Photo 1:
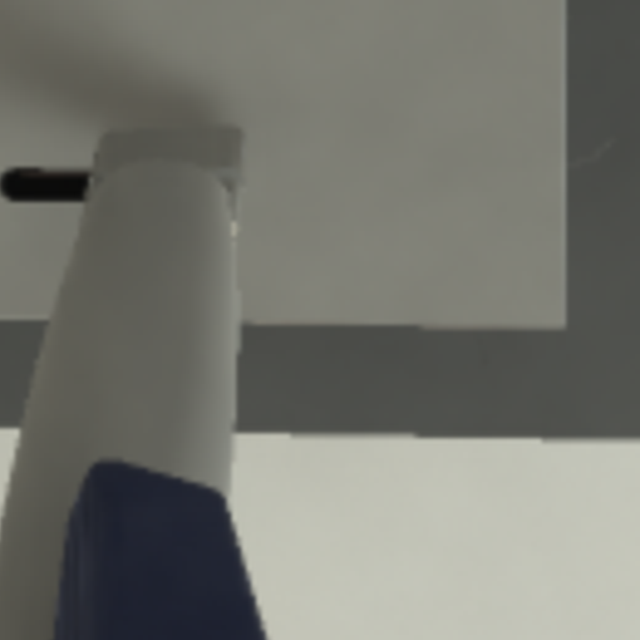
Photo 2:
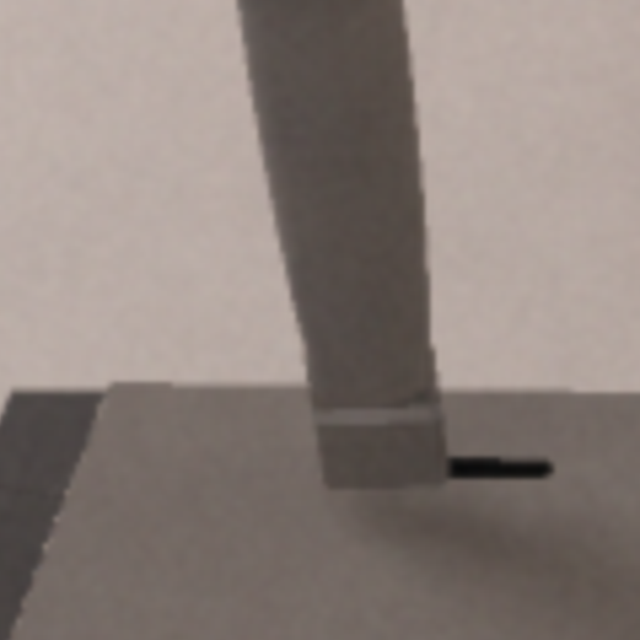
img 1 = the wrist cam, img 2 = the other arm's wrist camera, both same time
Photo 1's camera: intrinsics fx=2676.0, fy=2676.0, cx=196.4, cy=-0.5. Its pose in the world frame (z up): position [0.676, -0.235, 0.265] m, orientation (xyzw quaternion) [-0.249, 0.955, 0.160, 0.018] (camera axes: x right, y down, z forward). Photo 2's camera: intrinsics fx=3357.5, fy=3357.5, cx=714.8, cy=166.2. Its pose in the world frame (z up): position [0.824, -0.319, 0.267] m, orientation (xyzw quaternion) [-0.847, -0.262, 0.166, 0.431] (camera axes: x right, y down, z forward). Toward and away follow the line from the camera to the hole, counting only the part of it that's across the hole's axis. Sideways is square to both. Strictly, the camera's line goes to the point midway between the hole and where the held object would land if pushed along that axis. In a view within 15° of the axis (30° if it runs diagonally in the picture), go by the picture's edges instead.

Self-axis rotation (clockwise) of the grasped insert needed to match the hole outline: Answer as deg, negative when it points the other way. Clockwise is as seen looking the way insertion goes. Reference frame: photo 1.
3
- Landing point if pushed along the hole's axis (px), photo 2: (389, 500)
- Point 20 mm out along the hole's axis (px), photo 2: (464, 284)
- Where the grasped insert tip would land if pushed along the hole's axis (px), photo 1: (175, 129)
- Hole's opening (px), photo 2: (486, 468)
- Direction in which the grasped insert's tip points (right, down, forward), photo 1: [0.07, -0.45, 0.89]
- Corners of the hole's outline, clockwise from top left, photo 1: (1, 170), (148, 172), (149, 200), (2, 199)
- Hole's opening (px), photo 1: (75, 185)
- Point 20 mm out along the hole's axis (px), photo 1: (28, 292)
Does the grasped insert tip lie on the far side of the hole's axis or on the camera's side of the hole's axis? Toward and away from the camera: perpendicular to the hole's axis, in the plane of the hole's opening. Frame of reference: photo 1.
Camera's side
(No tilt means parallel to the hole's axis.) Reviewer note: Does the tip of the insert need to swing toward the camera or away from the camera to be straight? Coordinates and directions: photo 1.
The tip needs to swing 8° away from the camera.
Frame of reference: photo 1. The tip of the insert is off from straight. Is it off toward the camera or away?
toward
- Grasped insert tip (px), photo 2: (386, 483)
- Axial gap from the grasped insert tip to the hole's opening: 2.0 mm
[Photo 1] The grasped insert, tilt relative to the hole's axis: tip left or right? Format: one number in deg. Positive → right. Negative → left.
-6
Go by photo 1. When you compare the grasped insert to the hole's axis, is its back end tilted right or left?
Right
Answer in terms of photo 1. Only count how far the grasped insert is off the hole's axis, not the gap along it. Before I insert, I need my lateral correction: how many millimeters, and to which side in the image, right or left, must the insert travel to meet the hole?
5.4 mm, left
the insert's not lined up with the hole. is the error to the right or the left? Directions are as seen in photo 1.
to the right
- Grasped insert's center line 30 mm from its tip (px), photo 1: (136, 374)
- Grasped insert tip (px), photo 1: (172, 138)
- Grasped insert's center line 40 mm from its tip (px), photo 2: (327, 54)
